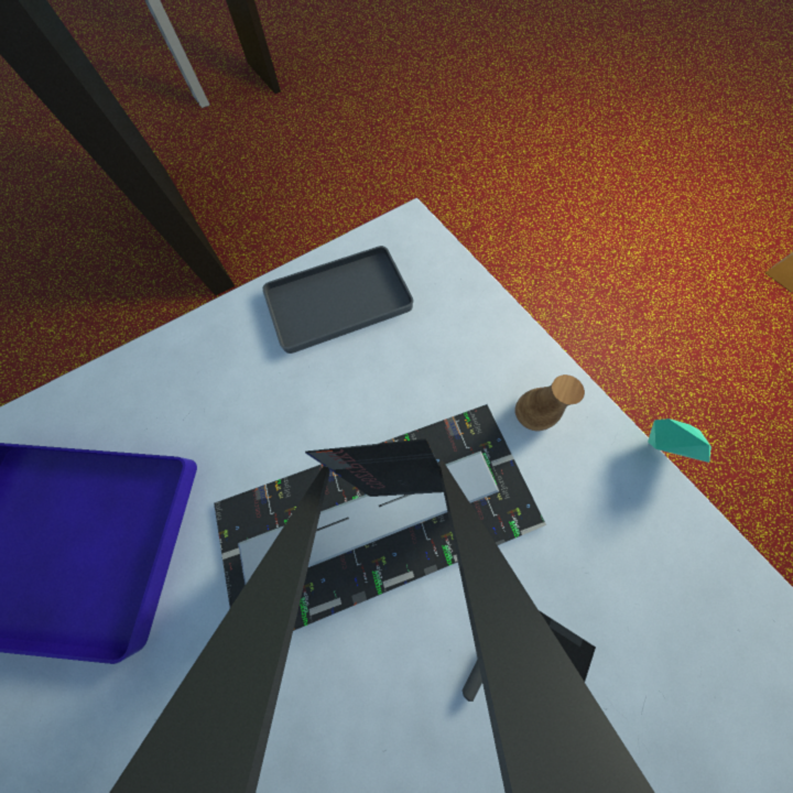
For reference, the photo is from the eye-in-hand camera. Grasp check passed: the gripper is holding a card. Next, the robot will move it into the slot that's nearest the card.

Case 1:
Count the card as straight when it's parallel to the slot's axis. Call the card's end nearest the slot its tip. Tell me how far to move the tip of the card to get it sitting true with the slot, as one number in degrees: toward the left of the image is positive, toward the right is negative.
15°
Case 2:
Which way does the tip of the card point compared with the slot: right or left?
Right
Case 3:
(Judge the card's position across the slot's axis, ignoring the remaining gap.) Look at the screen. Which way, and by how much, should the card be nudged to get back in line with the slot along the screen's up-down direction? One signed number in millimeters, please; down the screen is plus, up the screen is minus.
-1.4 mm
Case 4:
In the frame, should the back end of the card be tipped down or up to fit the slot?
down
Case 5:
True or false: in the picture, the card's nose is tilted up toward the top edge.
False
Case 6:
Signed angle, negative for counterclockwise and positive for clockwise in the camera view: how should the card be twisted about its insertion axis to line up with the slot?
-19°
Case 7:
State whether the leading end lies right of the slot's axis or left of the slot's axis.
Left
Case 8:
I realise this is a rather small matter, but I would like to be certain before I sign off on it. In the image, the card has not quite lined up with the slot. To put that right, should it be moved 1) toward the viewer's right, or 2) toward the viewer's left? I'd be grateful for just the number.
1
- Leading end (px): (409, 493)
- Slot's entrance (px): (412, 493)
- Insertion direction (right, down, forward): [0.01, 0.33, 0.94]
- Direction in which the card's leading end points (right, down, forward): [0.26, 0.50, 0.83]
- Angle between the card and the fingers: 62°
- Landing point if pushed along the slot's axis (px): (408, 495)
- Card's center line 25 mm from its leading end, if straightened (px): (410, 492)
